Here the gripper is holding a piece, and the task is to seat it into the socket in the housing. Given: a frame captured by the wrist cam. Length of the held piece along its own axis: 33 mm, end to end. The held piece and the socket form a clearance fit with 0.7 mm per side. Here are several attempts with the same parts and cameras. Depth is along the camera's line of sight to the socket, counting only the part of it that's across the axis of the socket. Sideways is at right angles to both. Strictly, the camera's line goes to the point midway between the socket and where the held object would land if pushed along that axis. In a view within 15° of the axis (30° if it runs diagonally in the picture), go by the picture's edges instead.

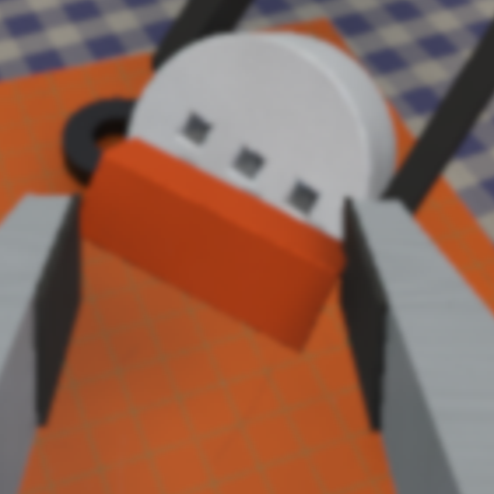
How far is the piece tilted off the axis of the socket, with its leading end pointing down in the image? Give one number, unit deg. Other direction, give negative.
-6
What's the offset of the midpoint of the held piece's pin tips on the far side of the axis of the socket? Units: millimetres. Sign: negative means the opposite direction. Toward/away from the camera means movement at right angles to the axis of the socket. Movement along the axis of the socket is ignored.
-3
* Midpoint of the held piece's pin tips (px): (248, 199)

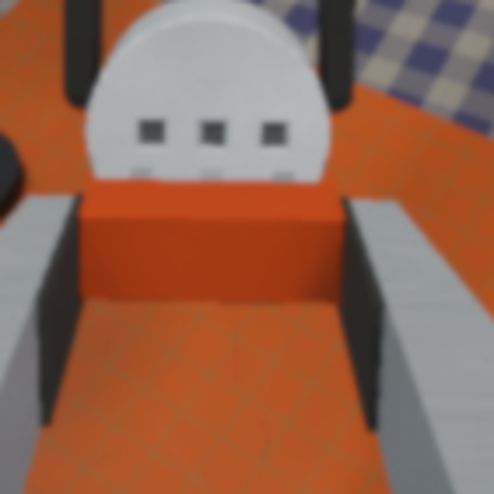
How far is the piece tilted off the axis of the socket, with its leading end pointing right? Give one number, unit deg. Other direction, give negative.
0
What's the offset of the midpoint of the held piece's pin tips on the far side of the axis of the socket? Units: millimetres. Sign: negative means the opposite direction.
0
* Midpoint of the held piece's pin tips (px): (212, 179)

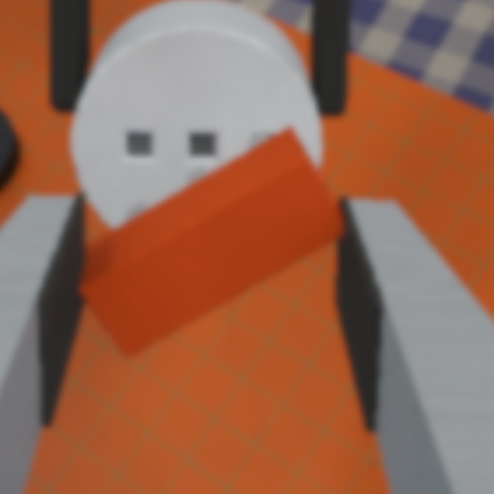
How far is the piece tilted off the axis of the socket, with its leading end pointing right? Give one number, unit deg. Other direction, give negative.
-5
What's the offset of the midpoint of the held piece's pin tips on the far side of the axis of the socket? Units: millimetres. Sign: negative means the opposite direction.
-2
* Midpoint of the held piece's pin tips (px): (200, 179)

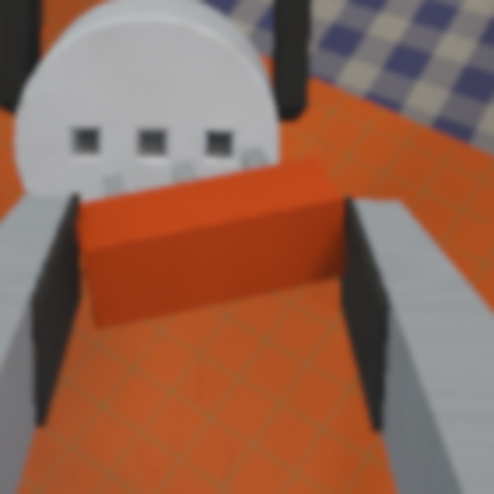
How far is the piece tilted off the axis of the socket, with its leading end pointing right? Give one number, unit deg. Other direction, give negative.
-11
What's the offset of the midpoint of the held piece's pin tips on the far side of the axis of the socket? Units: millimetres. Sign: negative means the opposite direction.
1
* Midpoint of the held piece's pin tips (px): (183, 171)

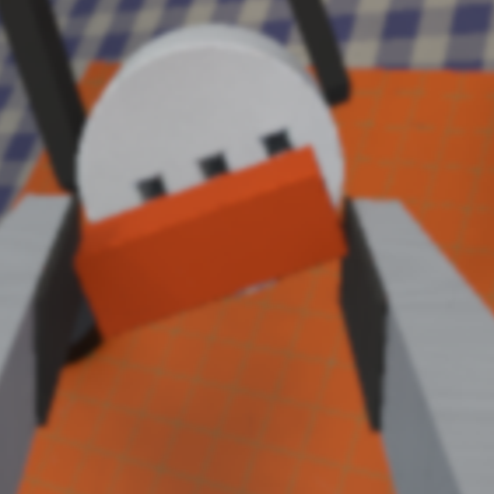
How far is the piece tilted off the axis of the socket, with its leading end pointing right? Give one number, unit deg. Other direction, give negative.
0
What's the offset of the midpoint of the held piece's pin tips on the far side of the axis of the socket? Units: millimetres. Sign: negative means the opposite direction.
1
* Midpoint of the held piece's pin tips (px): (215, 187)

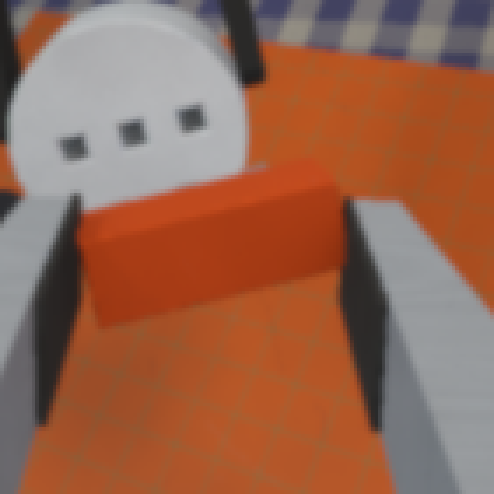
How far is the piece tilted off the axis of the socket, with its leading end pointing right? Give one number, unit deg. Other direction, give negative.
-7
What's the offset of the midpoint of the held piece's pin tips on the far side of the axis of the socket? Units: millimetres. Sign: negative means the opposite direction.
0
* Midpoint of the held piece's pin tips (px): (189, 193)

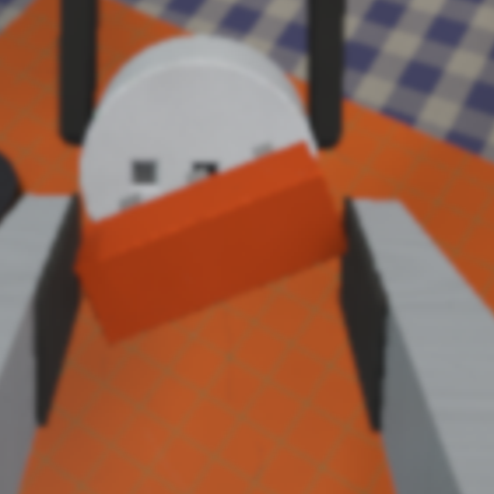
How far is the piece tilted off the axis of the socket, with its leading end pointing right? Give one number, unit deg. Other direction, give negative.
-5
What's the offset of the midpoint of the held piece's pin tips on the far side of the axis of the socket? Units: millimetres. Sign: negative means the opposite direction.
-9
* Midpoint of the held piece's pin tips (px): (198, 179)

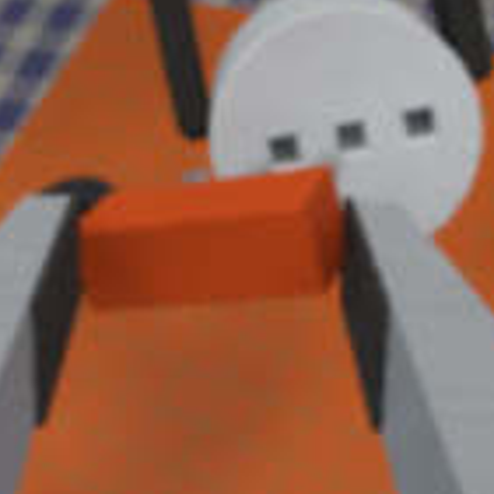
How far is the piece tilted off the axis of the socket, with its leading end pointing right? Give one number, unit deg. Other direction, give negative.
21
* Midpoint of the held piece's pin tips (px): (263, 171)
